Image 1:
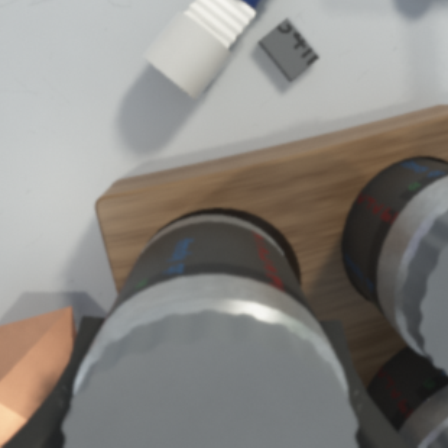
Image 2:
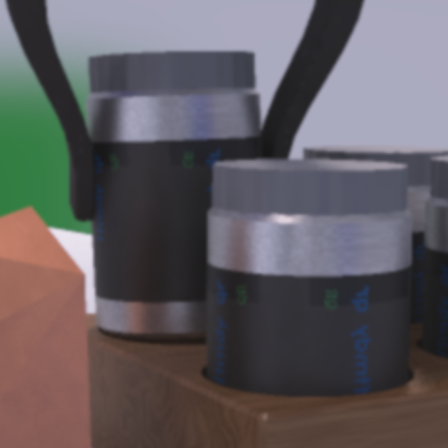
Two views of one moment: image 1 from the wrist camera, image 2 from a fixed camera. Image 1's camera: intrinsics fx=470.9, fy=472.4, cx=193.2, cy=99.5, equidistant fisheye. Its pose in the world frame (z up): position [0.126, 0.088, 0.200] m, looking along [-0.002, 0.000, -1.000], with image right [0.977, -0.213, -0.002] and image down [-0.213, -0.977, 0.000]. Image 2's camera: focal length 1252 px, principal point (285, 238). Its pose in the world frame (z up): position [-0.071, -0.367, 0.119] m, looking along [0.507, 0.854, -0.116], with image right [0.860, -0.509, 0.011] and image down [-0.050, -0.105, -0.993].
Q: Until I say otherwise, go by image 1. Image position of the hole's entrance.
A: (217, 289)

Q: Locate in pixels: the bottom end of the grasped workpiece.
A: (211, 291)

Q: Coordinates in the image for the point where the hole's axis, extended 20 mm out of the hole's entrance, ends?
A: (220, 312)

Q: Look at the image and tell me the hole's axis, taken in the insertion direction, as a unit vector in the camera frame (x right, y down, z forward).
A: [0.00, 0.00, 1.00]

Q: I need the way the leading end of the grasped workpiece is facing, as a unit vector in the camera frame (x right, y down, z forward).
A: [0.04, 0.03, 1.00]

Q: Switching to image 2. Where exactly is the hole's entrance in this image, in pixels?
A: (189, 327)

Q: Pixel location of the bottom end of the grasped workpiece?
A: (182, 324)

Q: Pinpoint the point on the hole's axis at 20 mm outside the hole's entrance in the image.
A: (189, 270)

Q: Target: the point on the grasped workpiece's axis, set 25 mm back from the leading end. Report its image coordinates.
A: (179, 252)

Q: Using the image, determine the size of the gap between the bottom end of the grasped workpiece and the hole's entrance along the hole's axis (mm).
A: 1.3

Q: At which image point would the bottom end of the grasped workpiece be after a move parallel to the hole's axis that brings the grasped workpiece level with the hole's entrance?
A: (182, 327)

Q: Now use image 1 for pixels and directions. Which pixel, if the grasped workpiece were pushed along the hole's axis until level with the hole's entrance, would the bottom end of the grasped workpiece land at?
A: (211, 290)
